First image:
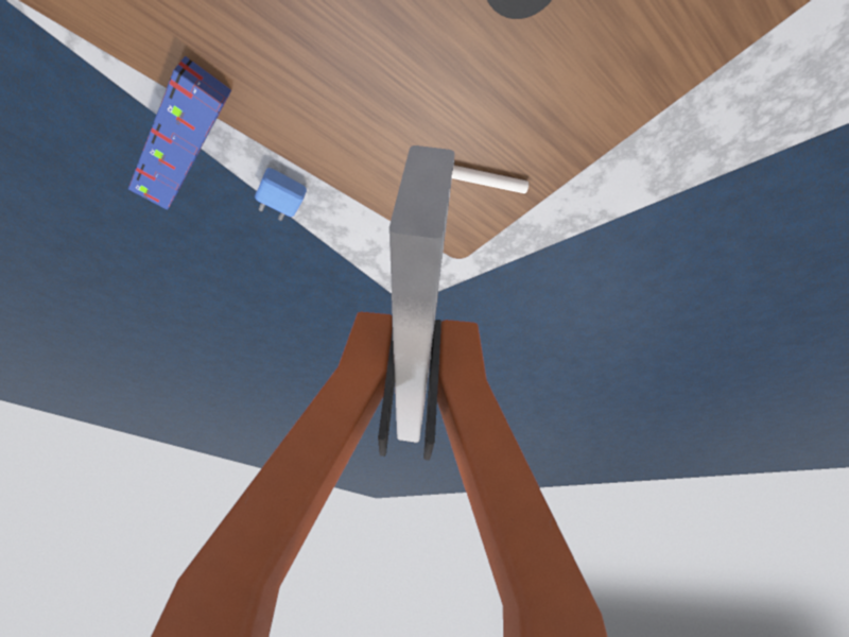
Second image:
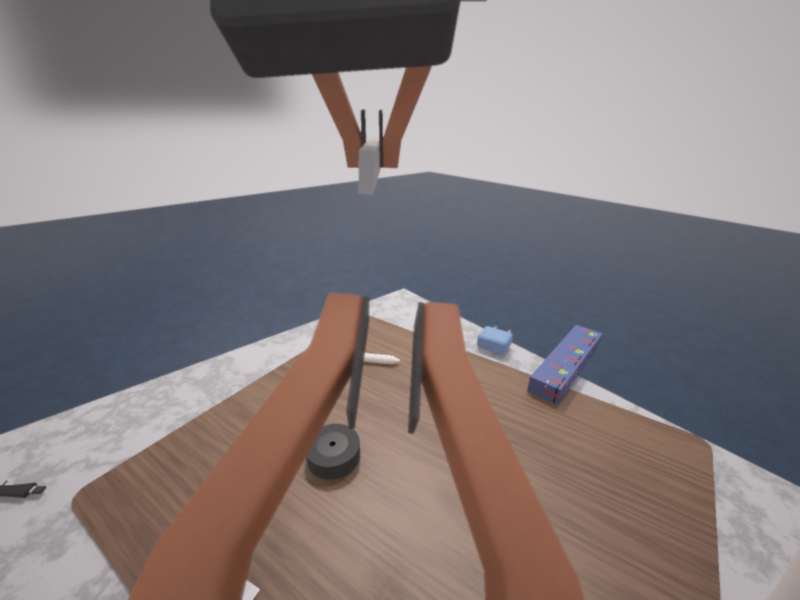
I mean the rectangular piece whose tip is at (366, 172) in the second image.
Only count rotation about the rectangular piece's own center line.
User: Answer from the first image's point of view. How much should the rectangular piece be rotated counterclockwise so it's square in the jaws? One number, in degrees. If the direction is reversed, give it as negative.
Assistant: 4
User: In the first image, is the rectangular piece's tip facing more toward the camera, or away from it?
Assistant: Toward
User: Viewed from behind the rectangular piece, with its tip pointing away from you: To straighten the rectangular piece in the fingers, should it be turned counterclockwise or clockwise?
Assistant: Clockwise
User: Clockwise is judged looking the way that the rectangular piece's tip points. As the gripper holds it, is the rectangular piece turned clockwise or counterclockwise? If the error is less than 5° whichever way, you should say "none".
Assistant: none
